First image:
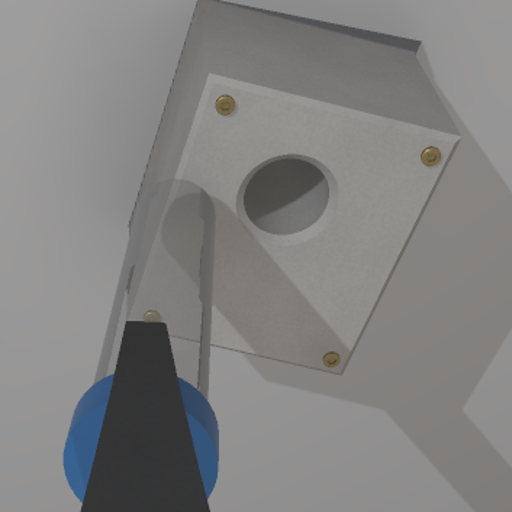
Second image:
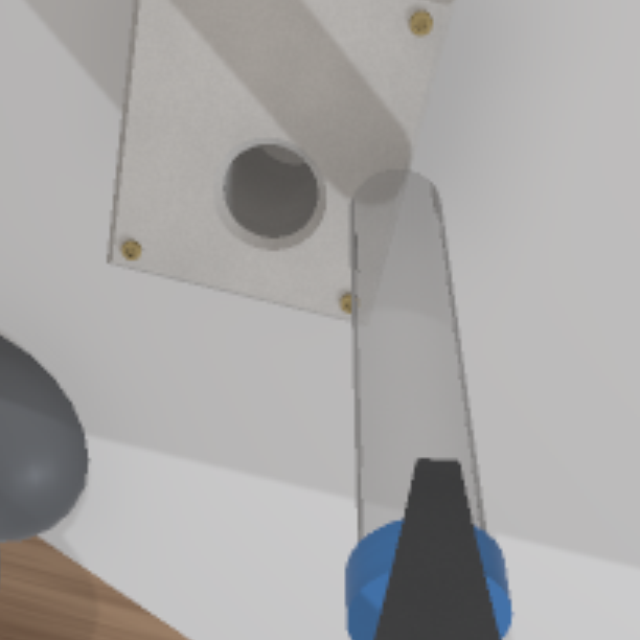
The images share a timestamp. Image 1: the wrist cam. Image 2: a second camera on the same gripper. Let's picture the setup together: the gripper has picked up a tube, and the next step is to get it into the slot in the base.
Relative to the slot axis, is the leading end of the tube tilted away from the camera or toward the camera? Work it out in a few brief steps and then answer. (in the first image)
Leading end at (175,216)
50 mm back along its center line: (163,301)
If it were straight, that would be at (180,334)
The difference has a component of 33.4 px toward the camera
At about 4.25 px/mm, that's 33.4 / 4.25 = 7.9 mm
Its back end leans asin(7.9 / 50) = 9° that way, so its leading end points away from the camera
So: Away
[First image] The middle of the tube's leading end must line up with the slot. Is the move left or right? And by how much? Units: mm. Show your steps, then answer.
Leading end at (175,216), slot at (287,201)
Gap along the axis ≈ 8.2 mm
Pushed straight in, it lands at (174,200)
Its miss has a component of 111.3 px left
Scale that way ≈ 4.21 px/mm
Offset = 111.3 / 4.21 = 26.4 mm
So: Right, 26.4 mm
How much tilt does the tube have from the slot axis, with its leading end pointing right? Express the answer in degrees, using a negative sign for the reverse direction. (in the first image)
3
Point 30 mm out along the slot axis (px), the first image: (301,264)
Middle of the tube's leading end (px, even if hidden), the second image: (395,209)
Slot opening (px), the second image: (269,195)
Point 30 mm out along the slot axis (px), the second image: (250,252)
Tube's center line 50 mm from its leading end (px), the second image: (407,356)
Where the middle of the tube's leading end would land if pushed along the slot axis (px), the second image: (396,195)
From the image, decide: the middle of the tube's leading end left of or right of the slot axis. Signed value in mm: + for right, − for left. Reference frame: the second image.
26.2
